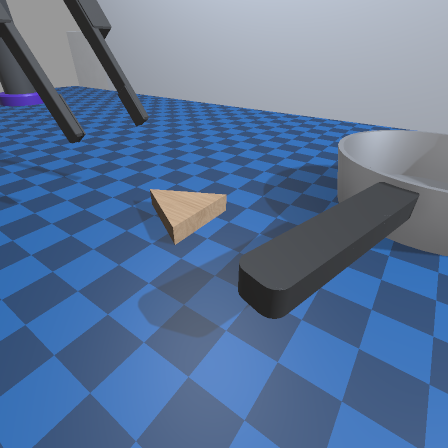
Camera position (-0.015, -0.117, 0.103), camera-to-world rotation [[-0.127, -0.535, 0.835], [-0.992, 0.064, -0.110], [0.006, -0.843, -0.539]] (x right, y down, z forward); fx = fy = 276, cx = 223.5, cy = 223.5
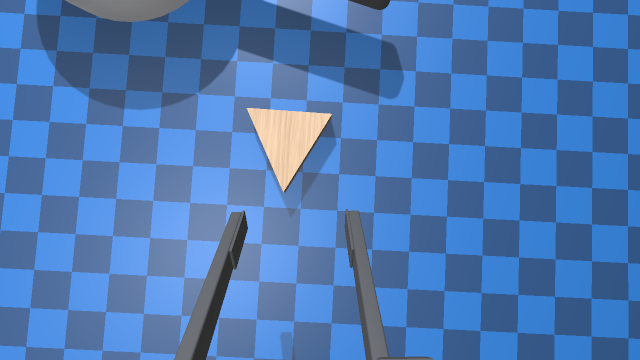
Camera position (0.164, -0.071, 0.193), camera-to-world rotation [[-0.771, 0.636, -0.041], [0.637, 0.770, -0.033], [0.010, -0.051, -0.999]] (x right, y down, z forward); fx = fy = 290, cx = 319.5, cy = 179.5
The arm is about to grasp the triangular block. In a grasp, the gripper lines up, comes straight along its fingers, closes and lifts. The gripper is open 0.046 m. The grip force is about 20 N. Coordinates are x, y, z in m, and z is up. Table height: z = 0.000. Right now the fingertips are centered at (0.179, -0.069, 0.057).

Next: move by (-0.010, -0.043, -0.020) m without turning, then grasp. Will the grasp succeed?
No

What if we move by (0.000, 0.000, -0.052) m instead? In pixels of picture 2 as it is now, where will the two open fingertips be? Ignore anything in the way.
(266, 212) and (337, 211)

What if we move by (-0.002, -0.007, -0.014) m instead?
(247, 204) and (336, 203)
